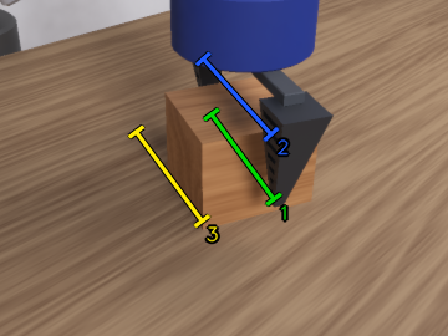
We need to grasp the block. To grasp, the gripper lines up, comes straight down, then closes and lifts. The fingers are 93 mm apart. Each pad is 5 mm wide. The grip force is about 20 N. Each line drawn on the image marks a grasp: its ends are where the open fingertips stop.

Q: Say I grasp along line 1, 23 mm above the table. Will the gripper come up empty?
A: No
